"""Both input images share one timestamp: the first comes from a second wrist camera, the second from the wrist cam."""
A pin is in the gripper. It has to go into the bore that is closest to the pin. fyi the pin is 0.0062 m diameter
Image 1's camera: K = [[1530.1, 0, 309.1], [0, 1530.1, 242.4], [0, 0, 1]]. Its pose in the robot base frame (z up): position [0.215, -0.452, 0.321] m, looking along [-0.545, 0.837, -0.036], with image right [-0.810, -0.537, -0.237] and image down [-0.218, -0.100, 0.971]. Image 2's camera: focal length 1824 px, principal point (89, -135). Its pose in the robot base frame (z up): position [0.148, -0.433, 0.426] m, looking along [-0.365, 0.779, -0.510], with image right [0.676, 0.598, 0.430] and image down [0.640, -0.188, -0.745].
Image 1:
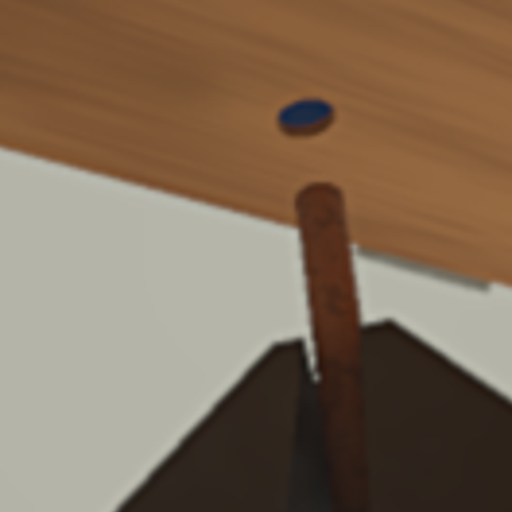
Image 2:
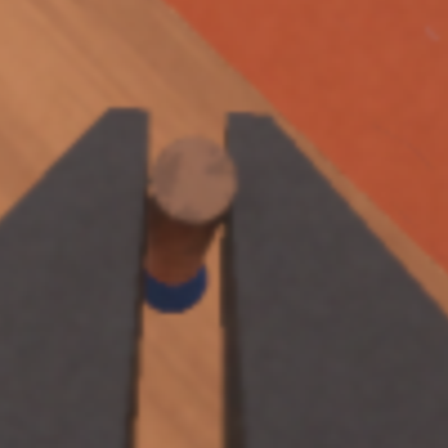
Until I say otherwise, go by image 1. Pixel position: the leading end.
(319, 199)
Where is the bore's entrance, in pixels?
(306, 118)
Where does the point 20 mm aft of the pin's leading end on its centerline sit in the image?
(336, 323)
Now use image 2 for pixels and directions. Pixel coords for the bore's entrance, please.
(171, 276)
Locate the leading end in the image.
(173, 252)
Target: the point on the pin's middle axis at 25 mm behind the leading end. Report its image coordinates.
(181, 222)
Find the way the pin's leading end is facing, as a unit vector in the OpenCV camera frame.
[0.01, 0.31, 0.95]
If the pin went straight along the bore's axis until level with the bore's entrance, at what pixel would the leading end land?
(173, 288)
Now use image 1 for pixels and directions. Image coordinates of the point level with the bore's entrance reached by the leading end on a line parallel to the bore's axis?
(302, 113)
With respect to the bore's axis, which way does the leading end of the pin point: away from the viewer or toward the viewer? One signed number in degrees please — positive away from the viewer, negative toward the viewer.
9
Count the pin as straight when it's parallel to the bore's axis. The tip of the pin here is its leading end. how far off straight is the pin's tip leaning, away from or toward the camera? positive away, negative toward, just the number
+9°
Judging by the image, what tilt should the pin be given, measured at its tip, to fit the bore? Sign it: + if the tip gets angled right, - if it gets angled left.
-2°
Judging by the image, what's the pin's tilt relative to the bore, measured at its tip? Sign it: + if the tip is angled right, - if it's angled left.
2°
